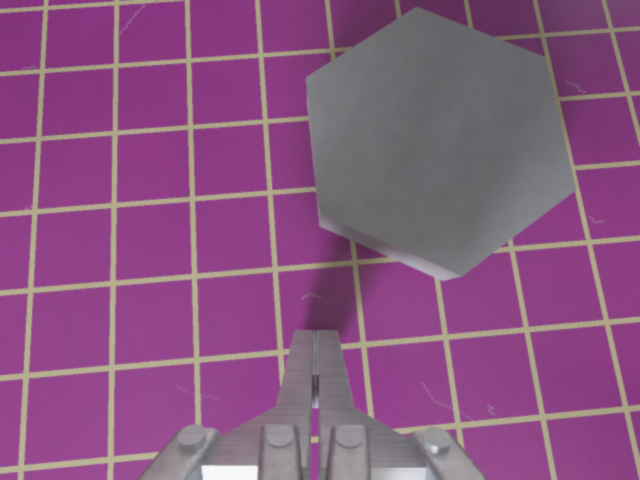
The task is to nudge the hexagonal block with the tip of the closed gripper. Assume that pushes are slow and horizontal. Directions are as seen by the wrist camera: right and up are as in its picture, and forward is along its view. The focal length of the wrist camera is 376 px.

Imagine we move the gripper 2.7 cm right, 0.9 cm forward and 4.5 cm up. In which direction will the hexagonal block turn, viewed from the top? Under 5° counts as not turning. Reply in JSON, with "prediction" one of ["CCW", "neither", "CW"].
{"prediction": "neither"}
